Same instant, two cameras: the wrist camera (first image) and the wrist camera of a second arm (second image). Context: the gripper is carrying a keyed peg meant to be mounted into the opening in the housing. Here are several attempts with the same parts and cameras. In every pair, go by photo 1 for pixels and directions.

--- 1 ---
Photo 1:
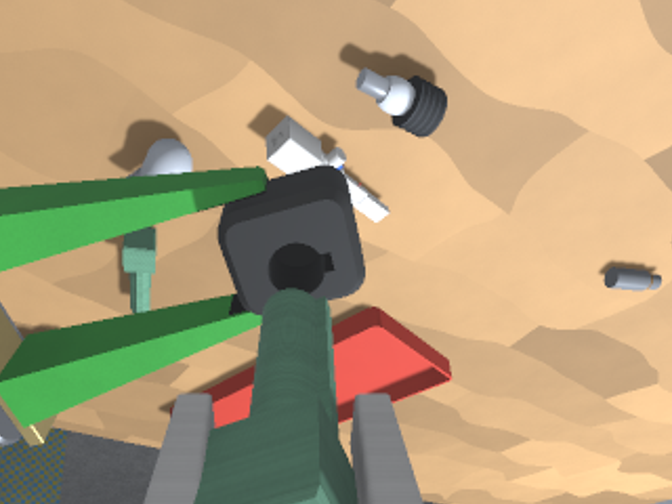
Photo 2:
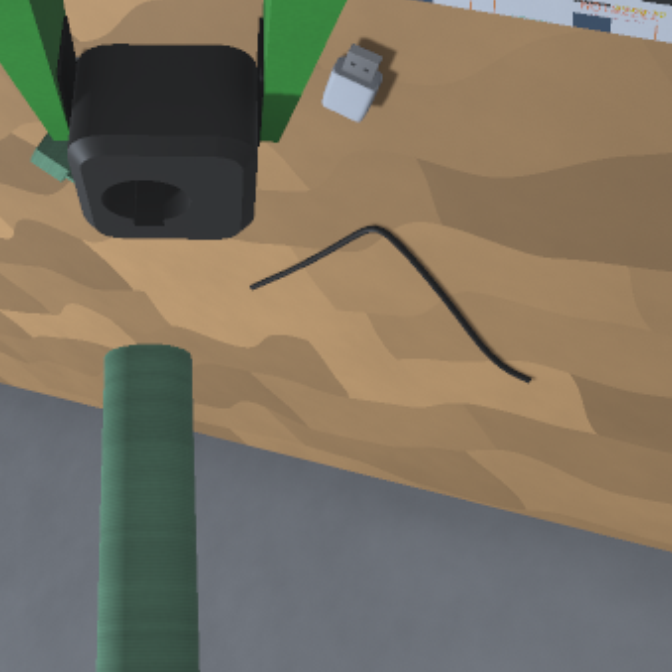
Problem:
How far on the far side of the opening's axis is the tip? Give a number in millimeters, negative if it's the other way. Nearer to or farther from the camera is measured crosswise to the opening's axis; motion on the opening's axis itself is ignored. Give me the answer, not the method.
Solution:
-2

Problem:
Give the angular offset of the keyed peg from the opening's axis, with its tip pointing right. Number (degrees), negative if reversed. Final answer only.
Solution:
1
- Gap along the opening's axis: 27 mm

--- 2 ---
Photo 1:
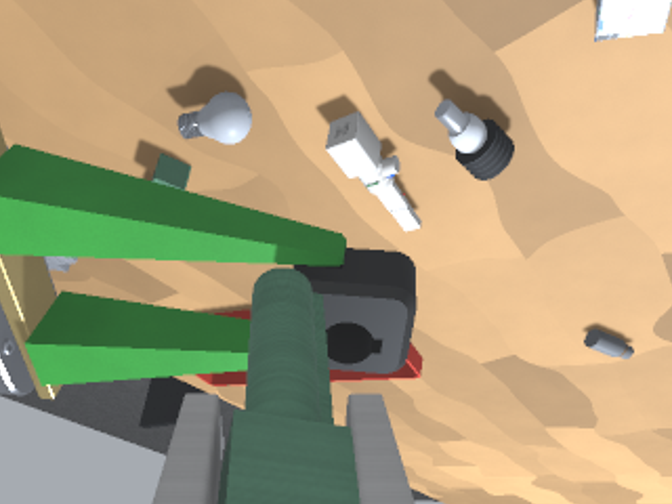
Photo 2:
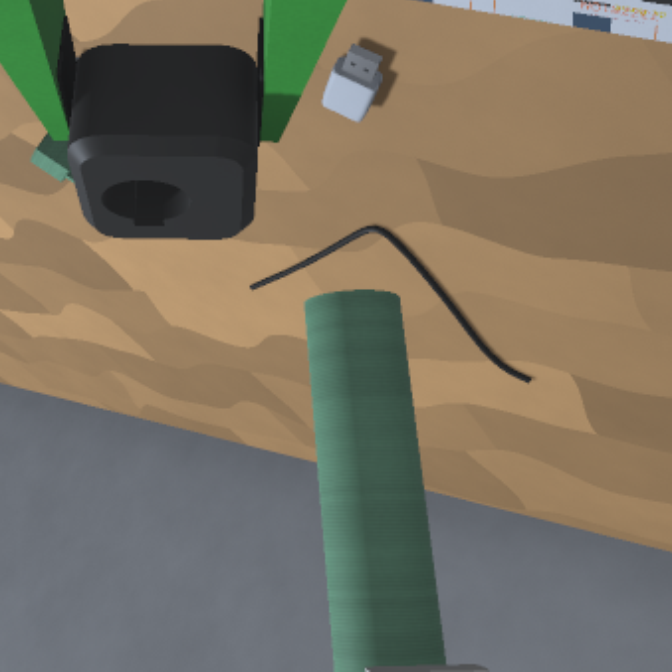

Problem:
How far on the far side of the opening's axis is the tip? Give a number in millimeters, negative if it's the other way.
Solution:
-30

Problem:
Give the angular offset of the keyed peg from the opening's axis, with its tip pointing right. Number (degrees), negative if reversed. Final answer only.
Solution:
-8
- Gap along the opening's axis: 23 mm
